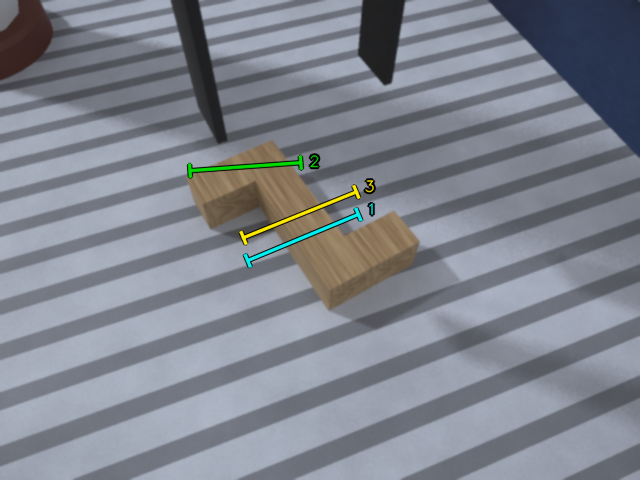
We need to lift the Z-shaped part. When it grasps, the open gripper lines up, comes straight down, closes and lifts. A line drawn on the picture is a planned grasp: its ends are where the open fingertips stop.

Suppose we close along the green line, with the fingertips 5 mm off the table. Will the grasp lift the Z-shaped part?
No
